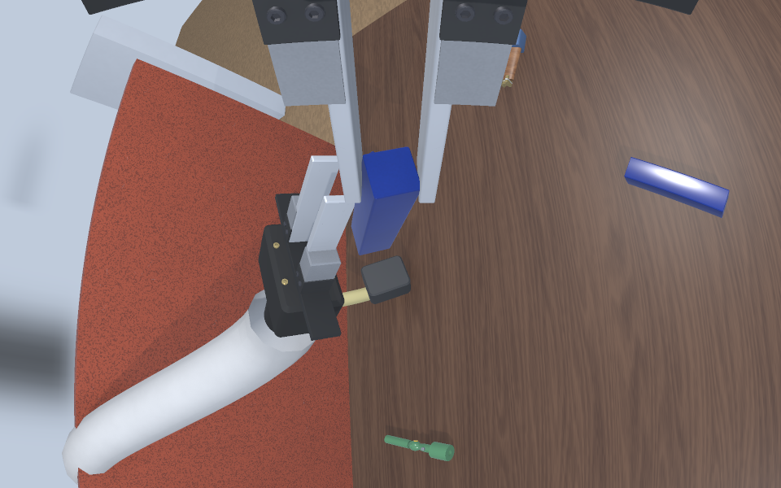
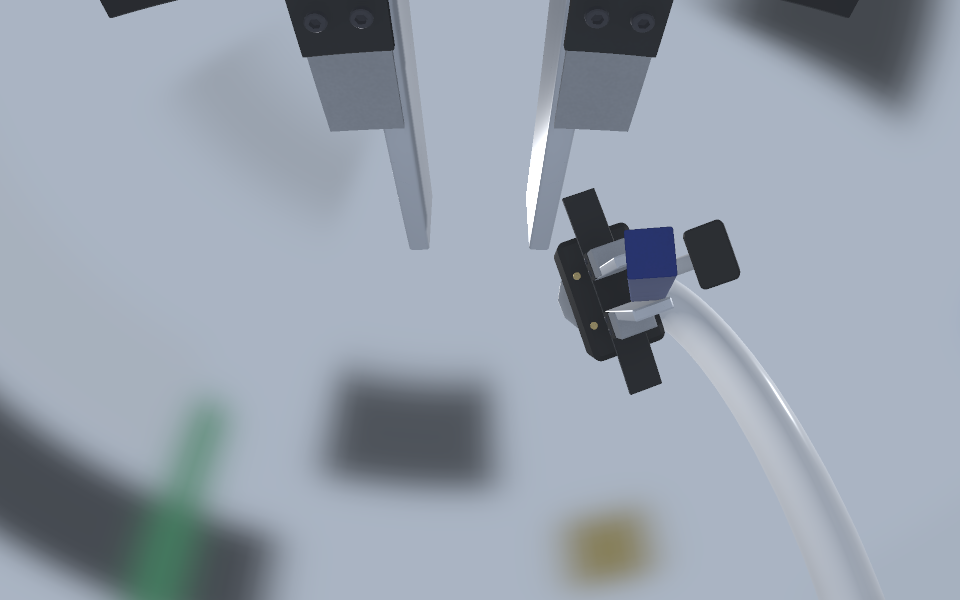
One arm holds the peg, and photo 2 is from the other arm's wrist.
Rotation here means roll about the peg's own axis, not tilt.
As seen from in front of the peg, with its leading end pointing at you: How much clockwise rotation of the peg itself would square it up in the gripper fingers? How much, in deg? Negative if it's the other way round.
-16
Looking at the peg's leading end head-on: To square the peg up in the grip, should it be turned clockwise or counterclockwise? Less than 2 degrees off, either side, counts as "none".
counterclockwise
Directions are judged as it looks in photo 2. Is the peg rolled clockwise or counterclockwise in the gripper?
clockwise
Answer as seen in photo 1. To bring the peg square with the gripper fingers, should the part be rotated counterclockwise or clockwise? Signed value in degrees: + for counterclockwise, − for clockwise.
-16
